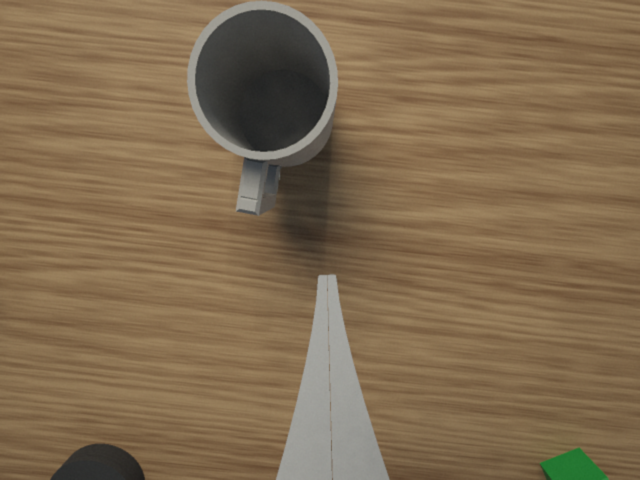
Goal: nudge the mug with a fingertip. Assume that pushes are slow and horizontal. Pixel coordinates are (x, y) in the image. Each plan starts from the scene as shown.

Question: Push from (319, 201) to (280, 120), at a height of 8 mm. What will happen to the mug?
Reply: It slides along with almost no turn.

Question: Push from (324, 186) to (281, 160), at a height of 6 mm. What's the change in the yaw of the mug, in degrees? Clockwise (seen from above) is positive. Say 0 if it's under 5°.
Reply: 13

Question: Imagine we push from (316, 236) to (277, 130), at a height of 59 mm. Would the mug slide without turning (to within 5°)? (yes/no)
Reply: yes

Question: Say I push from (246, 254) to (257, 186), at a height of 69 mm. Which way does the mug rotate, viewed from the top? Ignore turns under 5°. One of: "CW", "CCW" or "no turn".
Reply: no turn
